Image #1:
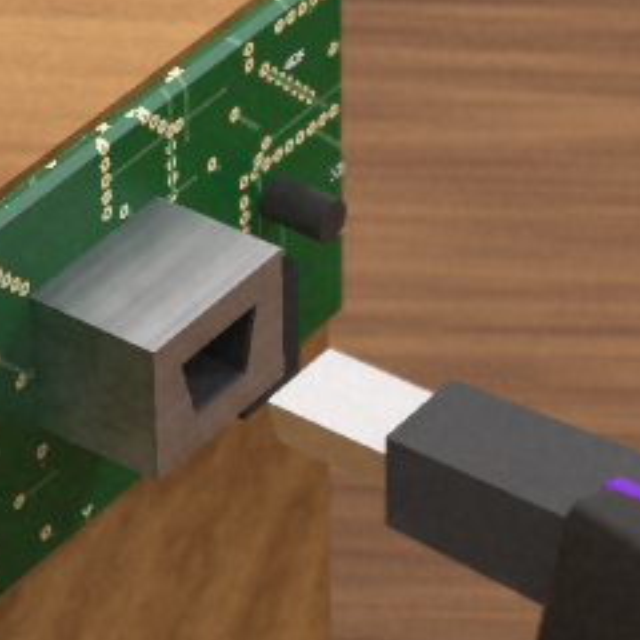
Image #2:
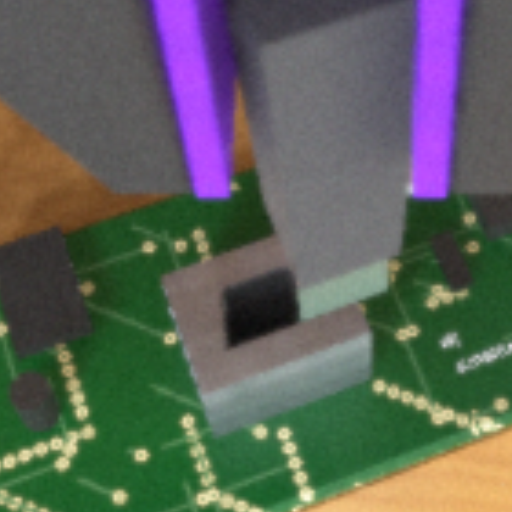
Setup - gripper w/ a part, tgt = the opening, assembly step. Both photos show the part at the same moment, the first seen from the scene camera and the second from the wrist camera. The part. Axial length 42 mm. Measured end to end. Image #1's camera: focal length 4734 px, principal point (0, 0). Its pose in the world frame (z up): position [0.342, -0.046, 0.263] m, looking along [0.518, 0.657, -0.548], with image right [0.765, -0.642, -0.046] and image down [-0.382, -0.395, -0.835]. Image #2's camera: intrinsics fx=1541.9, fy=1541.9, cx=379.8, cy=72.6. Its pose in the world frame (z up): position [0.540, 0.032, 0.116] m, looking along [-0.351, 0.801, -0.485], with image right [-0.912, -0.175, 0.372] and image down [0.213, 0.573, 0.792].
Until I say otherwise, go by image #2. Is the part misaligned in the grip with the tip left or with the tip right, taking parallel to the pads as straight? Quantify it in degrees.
0 degrees

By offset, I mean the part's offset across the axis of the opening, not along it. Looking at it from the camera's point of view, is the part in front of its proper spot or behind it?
front

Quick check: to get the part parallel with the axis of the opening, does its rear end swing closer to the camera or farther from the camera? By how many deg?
0 degrees

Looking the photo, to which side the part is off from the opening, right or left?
Right

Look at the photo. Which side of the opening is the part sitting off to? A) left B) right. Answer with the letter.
B
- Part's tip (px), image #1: (297, 397)
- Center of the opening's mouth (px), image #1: (220, 364)
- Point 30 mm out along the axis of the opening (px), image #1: (595, 532)
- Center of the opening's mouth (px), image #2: (264, 304)
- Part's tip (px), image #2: (335, 284)
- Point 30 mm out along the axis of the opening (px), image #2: (234, 120)
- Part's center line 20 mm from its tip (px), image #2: (327, 156)
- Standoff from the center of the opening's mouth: 10 mm
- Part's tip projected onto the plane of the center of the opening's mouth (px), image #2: (338, 334)
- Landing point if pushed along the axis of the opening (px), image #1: (176, 343)
